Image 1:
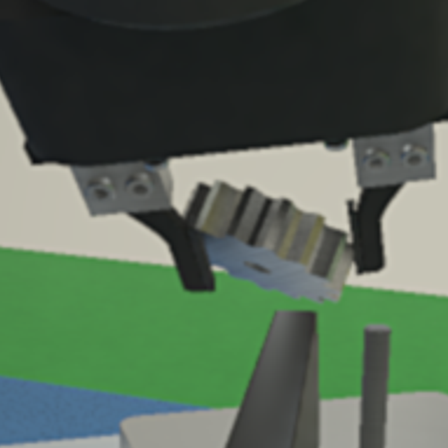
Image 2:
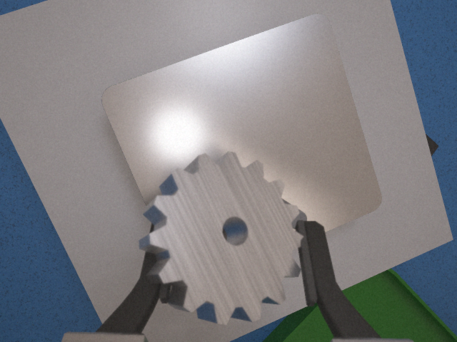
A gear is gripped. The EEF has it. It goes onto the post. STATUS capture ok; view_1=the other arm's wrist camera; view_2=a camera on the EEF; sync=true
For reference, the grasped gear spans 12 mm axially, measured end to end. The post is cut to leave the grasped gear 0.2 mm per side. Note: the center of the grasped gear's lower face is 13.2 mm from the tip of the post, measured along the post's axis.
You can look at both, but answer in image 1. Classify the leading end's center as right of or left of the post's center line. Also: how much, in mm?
Left, 29.1 mm
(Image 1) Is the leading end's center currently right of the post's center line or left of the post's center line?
Left
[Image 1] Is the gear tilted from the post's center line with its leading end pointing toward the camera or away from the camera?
Toward
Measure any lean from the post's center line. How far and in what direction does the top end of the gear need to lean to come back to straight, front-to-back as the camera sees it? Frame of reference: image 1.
25° toward the camera
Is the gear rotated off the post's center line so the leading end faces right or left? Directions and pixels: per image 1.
Left
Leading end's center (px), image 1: (257,267)
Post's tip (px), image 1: (377,326)
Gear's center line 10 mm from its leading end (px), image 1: (272,229)
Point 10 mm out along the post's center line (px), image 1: (379,286)
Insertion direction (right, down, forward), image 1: [-0.06, 0.98, 0.17]
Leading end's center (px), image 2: (215,237)
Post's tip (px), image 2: (298,220)
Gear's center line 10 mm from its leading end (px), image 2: (231,232)
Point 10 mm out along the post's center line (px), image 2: (310,229)
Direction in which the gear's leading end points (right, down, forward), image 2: [-0.43, 0.30, 0.85]
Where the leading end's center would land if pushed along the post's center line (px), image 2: (210,223)
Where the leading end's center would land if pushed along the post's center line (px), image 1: (255,322)
